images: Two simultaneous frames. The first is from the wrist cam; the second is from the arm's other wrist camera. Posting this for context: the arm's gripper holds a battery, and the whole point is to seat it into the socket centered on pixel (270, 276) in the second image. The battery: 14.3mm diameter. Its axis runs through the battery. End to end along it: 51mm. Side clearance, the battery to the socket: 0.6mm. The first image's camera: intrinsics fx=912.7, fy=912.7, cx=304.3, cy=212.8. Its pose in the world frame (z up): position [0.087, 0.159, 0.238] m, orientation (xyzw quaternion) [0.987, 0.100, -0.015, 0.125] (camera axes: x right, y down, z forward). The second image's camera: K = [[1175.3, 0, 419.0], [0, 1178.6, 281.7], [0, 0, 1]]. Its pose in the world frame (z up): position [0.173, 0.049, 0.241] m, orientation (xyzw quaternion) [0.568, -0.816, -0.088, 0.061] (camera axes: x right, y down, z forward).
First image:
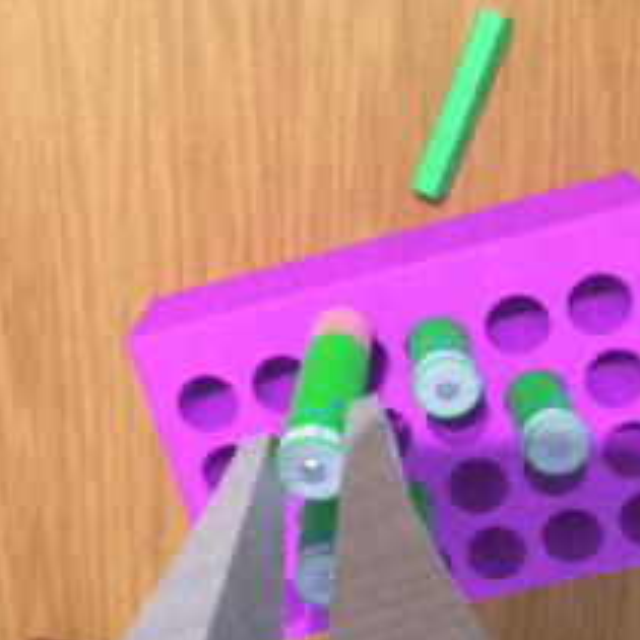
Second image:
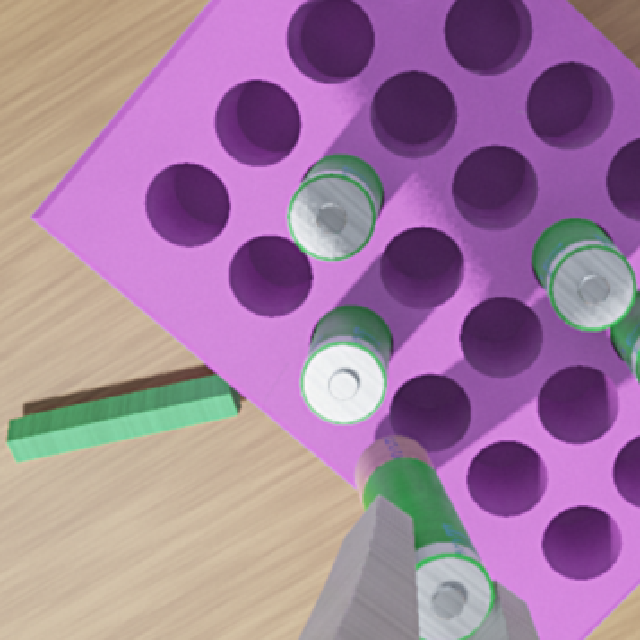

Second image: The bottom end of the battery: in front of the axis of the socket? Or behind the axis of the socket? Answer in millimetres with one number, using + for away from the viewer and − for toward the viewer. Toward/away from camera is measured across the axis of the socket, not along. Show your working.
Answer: The second image: tip at [392, 472], socket at [270, 276]
The first image: tip at [342, 333], socket at [517, 325]
Let g be the gap along the axis, d the offset away from the second image's camera, and s the offset to the right in the second image
s ≈ 30.2 mm
In the second image it looks 19.6 mm out along the axis: 0.24 g + 0.93 d - 0.28 s = 19.6
In the first image it looks -14.3 mm out along the axis: 0.39 g - 0.88 d + 0.28 s = -14.3
Solving: g = 6.1 mm, d = 28.6 mm
Final answer: 28.6

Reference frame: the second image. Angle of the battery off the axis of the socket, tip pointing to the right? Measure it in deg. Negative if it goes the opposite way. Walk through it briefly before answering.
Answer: Tip at [392, 472]
50 mm back along its center line: [446, 600]
If it were straight, that would be at [385, 603]
The difference has a component of 58.6 px to the right
At about 7.03 px/mm, that's 58.6 / 7.03 = 8.3 mm
Its rear end leans asin(8.3 / 50) = 10° that way, so its tip points to the left
Final answer: -10

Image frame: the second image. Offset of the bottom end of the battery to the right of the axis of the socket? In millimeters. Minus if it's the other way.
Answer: 30.2

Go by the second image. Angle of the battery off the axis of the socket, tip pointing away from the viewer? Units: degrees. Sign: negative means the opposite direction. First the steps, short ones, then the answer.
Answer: Tip at [392, 472]
50 mm back along its center line: [446, 600]
If it were straight, that would be at [385, 603]
The difference has a component of 14.3 px toward the viewer
At about 6.54 px/mm, that's 14.3 / 6.54 = 2.2 mm
Its rear end leans asin(2.2 / 50) = 3° that way, so its tip points away from the viewer
Final answer: 3
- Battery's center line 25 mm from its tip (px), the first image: [329, 393]
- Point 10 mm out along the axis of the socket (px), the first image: [525, 341]
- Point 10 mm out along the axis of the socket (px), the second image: [263, 288]
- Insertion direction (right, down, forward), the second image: [0.00, -0.21, 0.98]
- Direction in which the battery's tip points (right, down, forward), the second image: [-0.17, -0.21, 0.96]
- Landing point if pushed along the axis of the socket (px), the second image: [393, 460]
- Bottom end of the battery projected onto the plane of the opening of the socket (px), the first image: [342, 323]
